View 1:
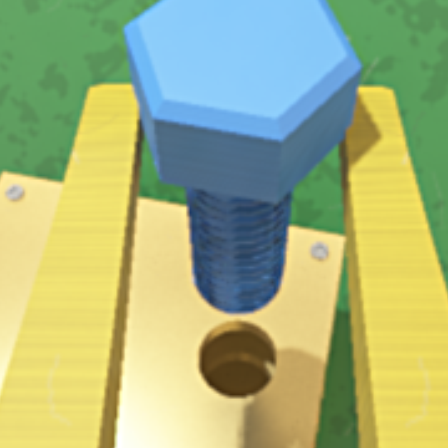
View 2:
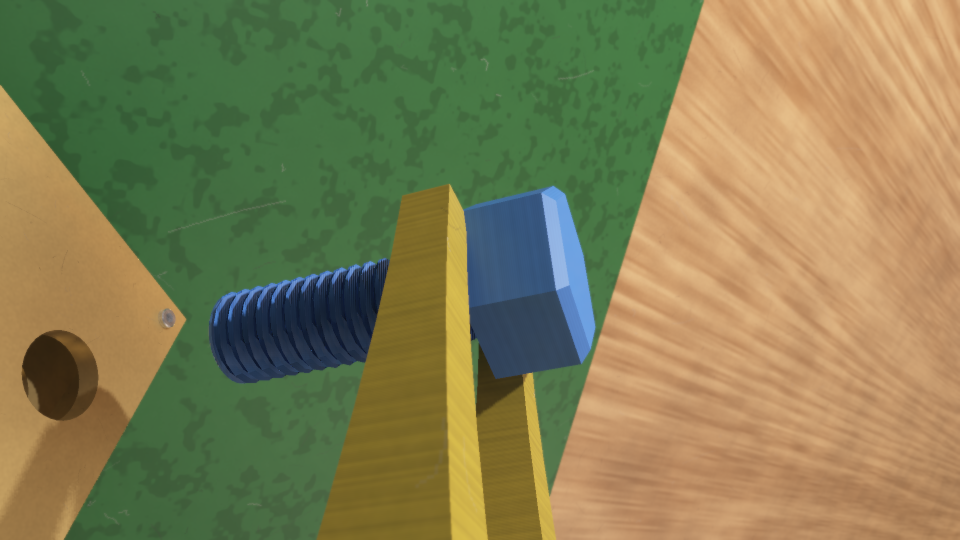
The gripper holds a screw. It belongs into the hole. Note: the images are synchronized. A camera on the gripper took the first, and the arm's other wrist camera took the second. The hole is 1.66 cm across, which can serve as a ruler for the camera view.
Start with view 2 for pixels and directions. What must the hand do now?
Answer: It's lined up and straight, so push it straight in.
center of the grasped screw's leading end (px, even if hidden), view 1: [238, 274]
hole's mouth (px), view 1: [237, 358]
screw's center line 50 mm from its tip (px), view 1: [240, 86]
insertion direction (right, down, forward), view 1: [-0.01, 0.63, 0.77]
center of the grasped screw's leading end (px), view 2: [236, 338]
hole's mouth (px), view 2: [62, 374]
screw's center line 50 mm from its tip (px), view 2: [519, 280]
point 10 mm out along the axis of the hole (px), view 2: [107, 365]
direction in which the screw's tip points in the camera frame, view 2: [-0.95, 0.20, 0.25]
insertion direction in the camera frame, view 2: [-0.95, 0.20, 0.25]
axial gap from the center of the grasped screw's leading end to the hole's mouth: 36.8 mm
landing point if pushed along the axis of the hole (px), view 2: [62, 374]
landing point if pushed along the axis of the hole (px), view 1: [237, 358]
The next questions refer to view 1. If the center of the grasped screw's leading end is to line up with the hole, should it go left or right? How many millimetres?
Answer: 0.0 mm
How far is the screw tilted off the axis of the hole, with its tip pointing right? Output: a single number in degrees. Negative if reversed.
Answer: -0.1
